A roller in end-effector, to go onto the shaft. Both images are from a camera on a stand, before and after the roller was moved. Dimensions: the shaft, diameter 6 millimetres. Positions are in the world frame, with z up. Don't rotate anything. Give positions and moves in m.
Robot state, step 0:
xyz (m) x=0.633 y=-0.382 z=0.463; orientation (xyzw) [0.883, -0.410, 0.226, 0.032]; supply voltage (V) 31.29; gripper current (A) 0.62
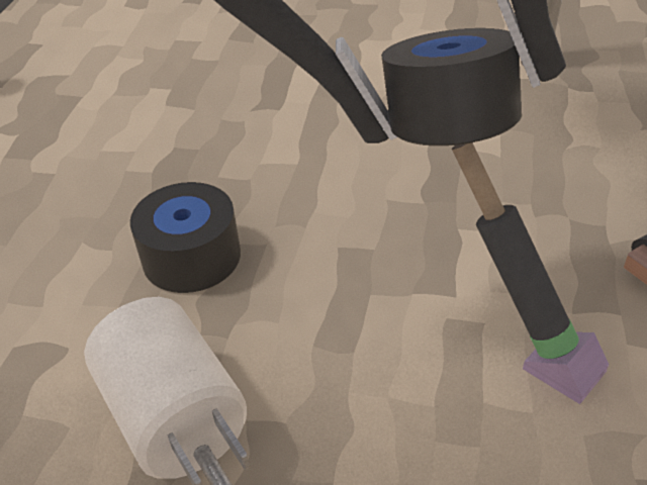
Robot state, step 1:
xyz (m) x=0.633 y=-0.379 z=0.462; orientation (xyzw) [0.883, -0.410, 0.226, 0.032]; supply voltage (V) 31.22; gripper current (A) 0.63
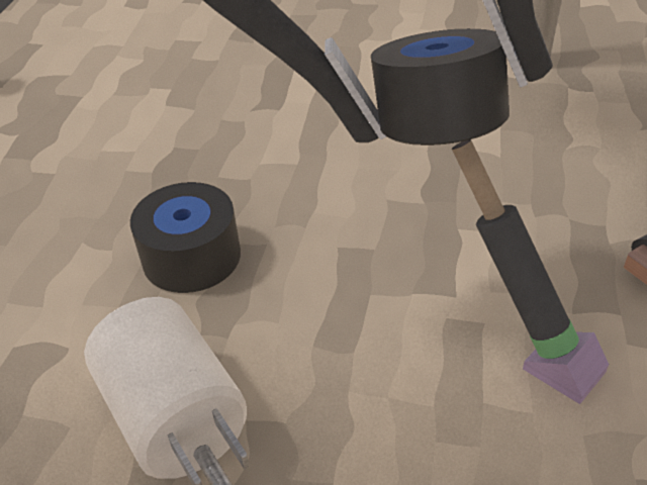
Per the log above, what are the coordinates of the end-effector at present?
x=0.633 y=-0.379 z=0.462
